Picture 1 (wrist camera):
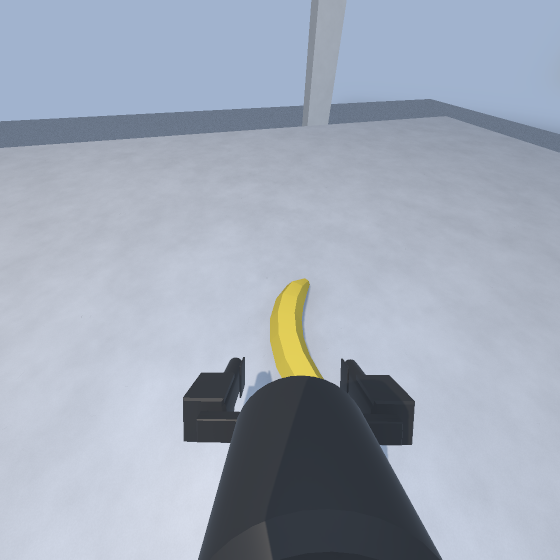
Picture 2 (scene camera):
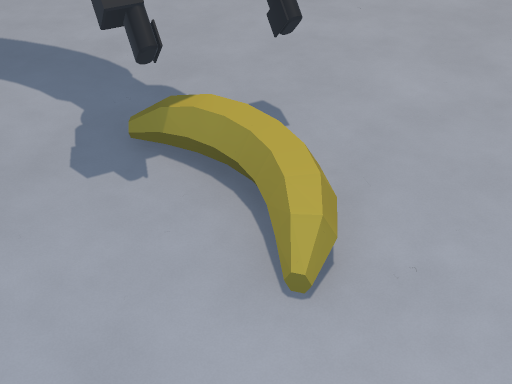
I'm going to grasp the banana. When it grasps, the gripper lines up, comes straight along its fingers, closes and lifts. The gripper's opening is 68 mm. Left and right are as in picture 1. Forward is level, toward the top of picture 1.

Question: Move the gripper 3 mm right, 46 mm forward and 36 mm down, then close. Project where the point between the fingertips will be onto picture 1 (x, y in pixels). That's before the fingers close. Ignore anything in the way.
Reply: (291, 334)

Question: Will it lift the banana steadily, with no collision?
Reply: Yes

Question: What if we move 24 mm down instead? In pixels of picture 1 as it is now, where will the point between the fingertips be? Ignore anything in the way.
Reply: (291, 381)

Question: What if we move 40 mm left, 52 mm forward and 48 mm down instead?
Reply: (250, 334)

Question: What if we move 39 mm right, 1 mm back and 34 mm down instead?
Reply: (337, 386)

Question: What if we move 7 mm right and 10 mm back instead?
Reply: (303, 387)
